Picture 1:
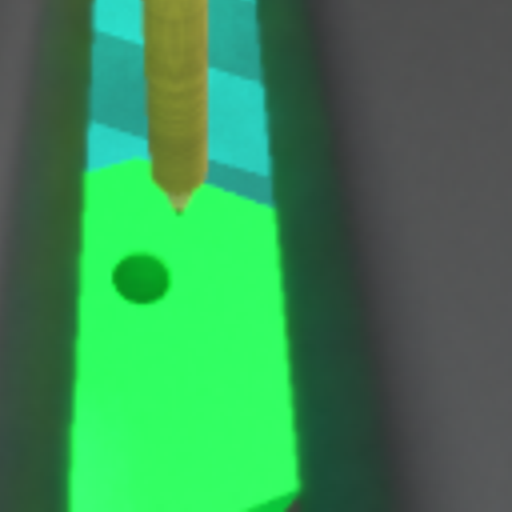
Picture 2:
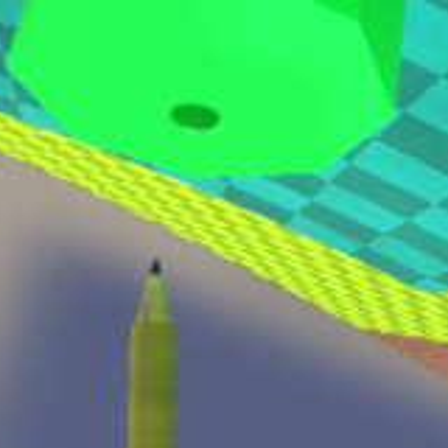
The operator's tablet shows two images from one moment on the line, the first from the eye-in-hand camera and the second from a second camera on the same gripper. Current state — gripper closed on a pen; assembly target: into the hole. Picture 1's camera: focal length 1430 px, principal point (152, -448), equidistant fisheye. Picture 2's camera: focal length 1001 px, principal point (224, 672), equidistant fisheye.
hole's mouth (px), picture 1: (140, 277)
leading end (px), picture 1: (179, 213)
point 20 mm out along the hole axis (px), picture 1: (156, 224)
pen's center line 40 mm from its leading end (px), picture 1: (176, 61)
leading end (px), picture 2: (156, 259)
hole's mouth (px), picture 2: (195, 119)
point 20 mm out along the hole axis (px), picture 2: (177, 208)
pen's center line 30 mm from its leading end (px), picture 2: (152, 426)
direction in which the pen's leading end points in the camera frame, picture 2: [0.01, -1.00, 0.02]
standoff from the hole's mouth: 33.0 mm
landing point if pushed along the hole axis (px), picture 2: (188, 104)
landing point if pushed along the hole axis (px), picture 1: (150, 303)
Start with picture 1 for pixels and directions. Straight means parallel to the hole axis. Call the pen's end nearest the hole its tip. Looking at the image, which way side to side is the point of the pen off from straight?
Right
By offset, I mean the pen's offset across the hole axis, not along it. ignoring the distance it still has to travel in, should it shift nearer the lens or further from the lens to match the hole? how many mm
further from the lens, 4.1 mm
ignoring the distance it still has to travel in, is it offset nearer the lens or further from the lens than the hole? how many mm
nearer the lens, 4.1 mm
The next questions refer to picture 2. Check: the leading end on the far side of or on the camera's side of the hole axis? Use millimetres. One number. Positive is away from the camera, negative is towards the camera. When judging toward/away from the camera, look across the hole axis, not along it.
-4.5
